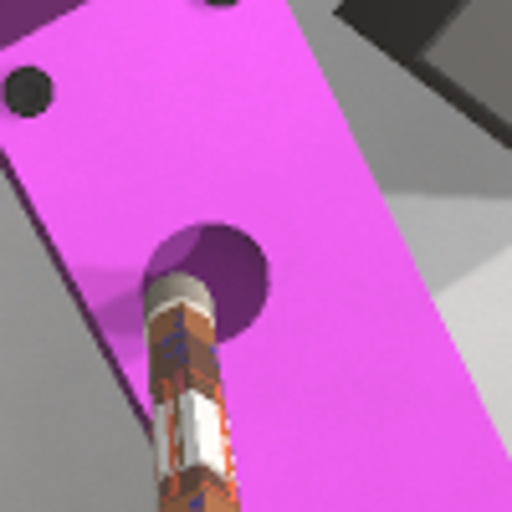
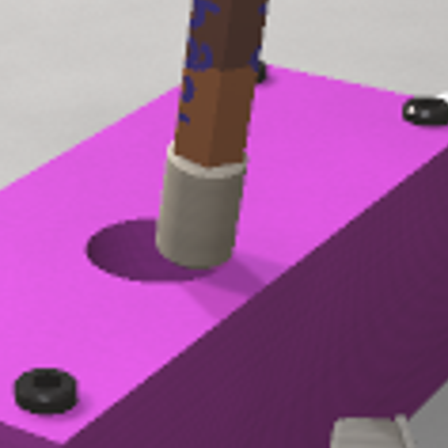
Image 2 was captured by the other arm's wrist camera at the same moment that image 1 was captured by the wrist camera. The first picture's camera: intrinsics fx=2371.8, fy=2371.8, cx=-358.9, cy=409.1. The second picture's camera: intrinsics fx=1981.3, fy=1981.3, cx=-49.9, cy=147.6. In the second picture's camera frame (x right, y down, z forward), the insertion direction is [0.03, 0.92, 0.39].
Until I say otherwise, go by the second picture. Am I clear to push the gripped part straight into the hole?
Not yet. Swing the gripped part's back end 6° to the left and 10° further from the camera, pivoting on its leading end. Shift the gripped part 3.5 mm to the left. Then slide it straight in.
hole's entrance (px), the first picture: (205, 285)
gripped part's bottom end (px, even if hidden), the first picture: (176, 304)
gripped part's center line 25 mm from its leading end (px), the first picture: (183, 367)
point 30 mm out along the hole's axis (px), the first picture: (275, 361)
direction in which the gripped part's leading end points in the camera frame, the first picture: [0.18, -0.31, 0.93]
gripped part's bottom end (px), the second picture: (193, 252)
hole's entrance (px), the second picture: (159, 249)
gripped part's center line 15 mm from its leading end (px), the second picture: (211, 130)
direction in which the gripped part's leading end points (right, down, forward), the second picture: [-0.05, 0.83, 0.56]
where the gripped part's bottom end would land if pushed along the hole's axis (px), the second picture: (193, 258)
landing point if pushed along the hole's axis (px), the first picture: (175, 302)
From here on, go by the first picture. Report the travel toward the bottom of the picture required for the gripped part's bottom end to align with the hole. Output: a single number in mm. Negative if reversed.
-2.2
